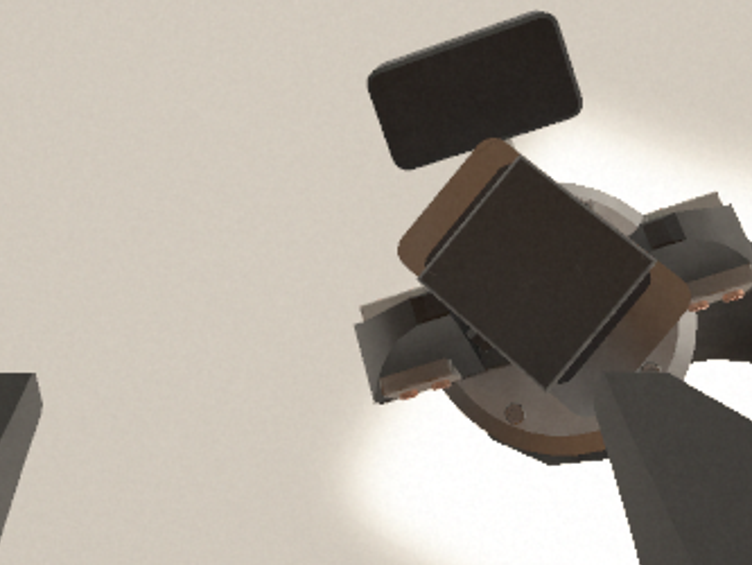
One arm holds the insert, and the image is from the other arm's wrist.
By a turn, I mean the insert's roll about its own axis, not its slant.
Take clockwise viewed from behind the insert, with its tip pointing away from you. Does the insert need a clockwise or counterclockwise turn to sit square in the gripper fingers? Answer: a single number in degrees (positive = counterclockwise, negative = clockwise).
32
